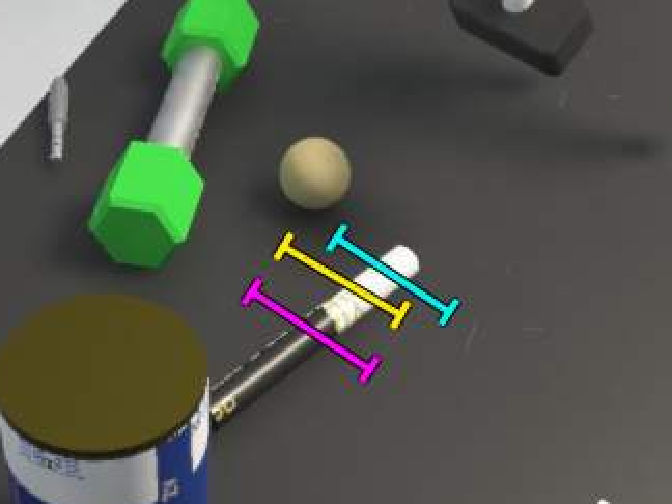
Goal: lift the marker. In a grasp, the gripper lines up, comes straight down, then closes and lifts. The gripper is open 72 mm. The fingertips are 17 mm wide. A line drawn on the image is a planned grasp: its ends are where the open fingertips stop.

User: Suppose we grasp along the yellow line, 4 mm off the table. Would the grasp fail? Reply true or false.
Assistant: false
